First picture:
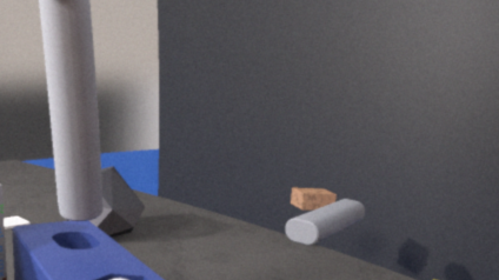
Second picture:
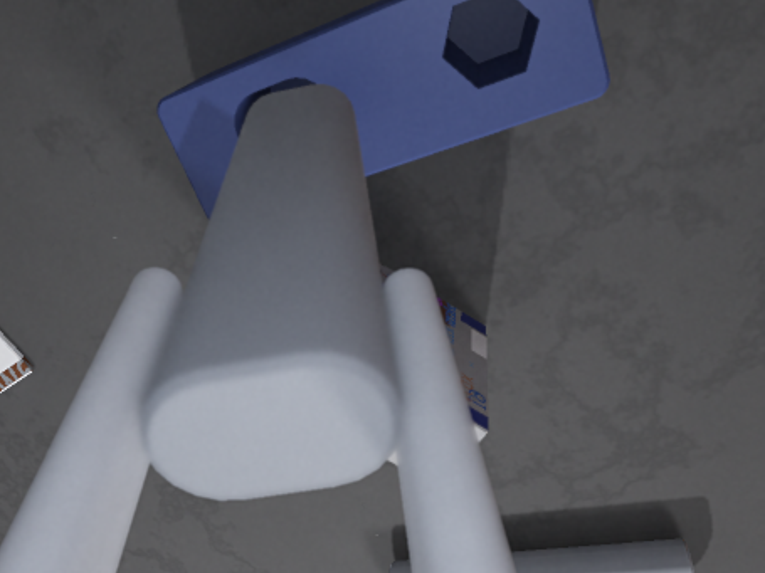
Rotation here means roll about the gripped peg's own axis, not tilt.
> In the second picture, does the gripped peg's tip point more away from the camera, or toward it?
Away
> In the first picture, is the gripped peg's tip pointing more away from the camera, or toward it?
Away
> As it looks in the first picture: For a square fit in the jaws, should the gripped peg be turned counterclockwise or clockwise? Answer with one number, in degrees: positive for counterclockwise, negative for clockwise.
-11
